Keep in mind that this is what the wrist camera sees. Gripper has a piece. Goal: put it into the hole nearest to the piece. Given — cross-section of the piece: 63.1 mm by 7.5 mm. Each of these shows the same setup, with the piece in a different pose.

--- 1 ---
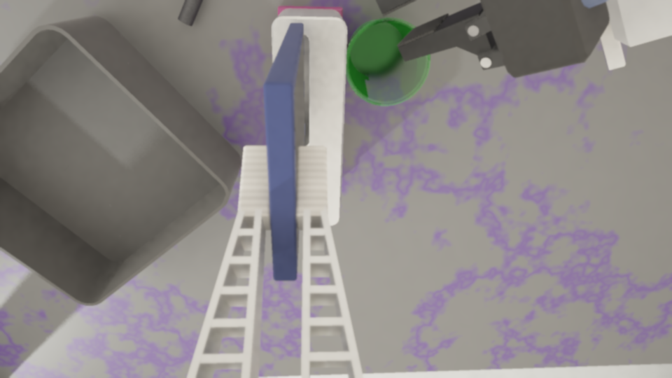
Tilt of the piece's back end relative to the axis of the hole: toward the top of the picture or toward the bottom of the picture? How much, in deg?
0°

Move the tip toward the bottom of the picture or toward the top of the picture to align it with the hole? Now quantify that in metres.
0.0100 m down

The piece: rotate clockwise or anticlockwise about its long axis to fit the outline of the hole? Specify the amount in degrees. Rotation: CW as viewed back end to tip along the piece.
0°

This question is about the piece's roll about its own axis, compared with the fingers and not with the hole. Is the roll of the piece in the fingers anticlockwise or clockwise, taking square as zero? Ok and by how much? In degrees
0°
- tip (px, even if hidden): (297, 82)

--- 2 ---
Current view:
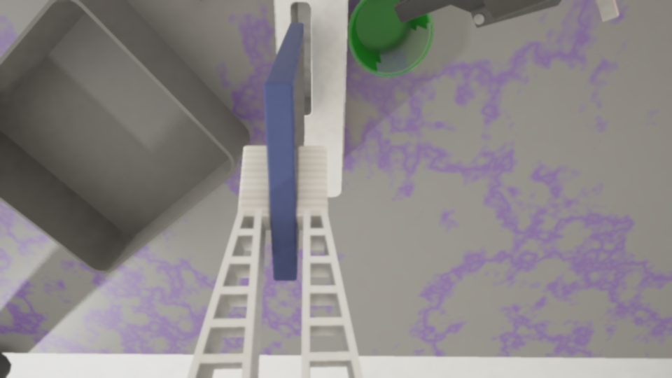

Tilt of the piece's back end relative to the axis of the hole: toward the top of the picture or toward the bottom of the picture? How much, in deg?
0°

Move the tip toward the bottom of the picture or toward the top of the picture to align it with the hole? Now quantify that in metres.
0.0062 m up

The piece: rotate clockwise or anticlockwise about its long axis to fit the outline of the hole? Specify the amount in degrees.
0°

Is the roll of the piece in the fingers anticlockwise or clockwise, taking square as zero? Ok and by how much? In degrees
0°
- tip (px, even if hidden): (297, 82)

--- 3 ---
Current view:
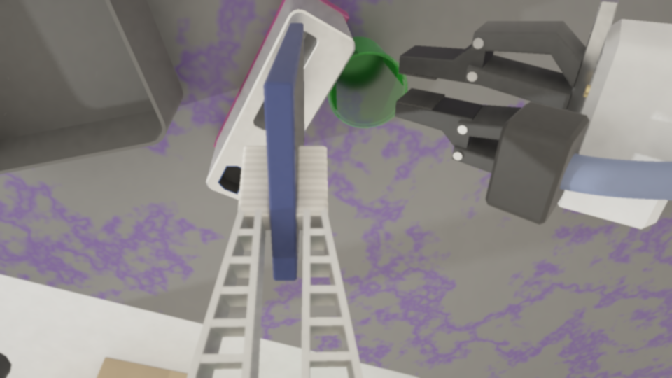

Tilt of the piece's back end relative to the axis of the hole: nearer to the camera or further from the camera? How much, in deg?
9° nearer

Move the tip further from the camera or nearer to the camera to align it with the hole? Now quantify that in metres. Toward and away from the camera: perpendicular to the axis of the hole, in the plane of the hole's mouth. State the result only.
0.0083 m further

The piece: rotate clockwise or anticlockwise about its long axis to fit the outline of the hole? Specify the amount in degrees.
29° clockwise

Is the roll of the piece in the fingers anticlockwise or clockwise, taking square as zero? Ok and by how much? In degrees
0°
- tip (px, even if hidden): (297, 82)
